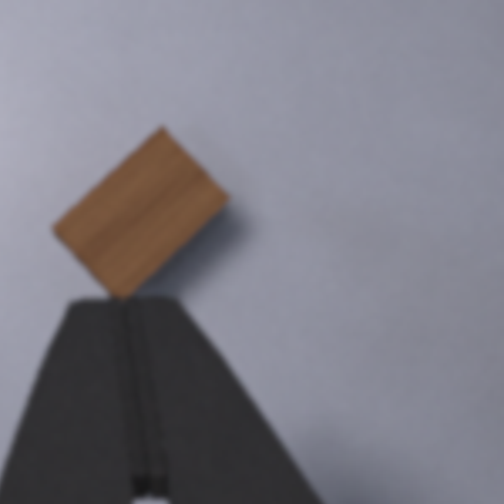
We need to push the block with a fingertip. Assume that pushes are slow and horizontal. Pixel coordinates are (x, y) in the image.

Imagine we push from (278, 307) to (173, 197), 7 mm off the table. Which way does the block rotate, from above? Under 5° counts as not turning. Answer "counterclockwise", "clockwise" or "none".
counterclockwise
